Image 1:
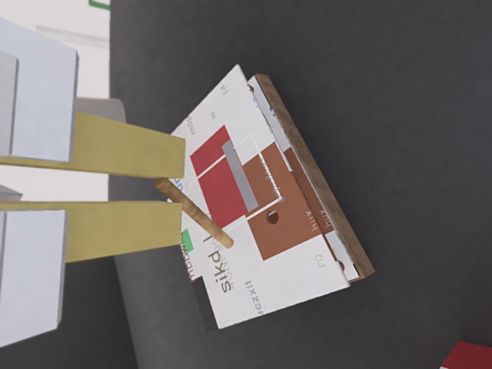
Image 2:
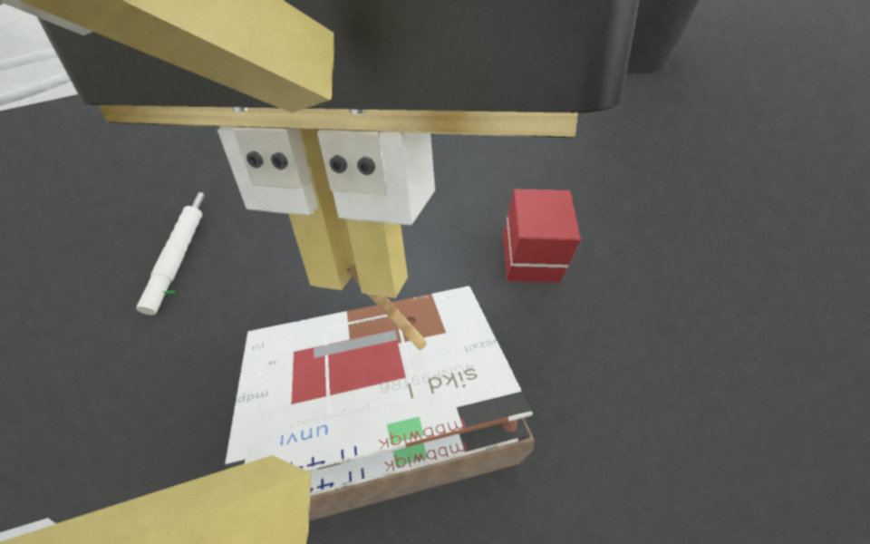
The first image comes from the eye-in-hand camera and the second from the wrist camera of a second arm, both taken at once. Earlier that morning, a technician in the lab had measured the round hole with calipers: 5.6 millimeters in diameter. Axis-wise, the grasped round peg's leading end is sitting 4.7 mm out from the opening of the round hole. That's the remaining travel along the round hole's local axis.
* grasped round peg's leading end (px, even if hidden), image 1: (229, 244)
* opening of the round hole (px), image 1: (272, 217)
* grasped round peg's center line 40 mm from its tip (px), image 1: (163, 184)
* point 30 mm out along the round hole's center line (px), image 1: (218, 222)
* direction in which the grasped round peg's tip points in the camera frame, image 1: [0.46, 0.62, 0.64]
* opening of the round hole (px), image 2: (409, 321)
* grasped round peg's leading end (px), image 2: (423, 346)
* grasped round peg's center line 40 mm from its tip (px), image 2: (353, 269)
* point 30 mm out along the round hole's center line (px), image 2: (401, 263)
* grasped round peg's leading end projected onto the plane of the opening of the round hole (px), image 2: (424, 354)
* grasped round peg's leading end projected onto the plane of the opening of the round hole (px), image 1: (237, 242)

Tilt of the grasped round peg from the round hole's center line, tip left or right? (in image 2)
right

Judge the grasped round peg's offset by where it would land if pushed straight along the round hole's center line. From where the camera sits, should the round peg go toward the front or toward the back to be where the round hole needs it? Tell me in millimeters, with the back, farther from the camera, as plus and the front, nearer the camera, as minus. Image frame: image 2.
+20 mm

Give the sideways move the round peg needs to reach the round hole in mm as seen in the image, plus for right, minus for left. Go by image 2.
-4 mm

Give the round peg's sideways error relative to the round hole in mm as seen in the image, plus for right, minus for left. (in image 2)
+4 mm

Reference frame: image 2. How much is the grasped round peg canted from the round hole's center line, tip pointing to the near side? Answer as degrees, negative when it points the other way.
16

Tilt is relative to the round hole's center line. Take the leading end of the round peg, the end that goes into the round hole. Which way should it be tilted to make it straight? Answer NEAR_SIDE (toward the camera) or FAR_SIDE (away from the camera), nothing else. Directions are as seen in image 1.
NEAR_SIDE
